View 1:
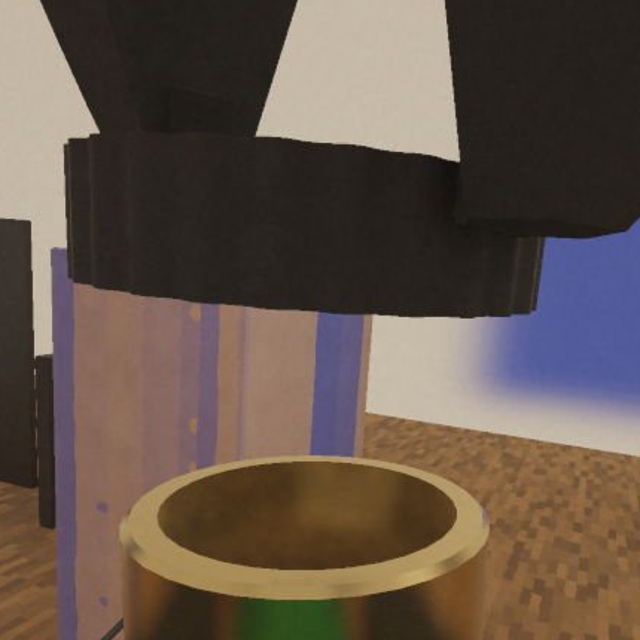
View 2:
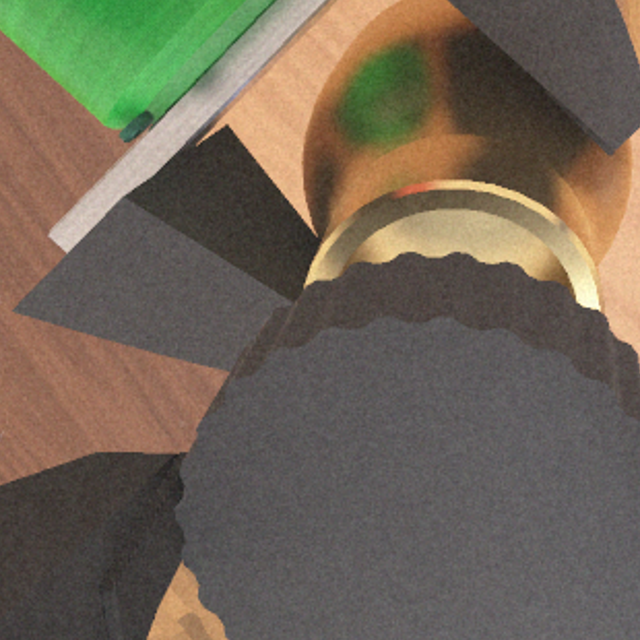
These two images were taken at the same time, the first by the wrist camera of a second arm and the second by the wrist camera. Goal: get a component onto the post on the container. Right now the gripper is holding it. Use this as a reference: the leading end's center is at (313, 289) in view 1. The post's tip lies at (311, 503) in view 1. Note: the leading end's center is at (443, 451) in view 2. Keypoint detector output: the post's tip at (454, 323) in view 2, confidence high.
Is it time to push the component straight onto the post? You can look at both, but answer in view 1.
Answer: No. Tilt the component's tail end 2 degrees left and 3 degrees farther from the camera, pivoting on its leading end. Then guide it straight on.
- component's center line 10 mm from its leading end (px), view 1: (318, 188)
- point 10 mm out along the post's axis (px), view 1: (312, 414)
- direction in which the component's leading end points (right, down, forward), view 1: [-0.08, 0.97, 0.22]
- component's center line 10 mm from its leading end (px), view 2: (429, 530)
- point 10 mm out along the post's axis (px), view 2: (449, 371)
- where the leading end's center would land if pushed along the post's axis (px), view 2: (455, 322)
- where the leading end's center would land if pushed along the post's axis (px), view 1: (310, 502)

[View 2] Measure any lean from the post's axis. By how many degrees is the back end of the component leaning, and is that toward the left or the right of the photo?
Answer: 4°, toward the left.

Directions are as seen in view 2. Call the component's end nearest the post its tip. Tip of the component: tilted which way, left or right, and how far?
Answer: 4° to the right
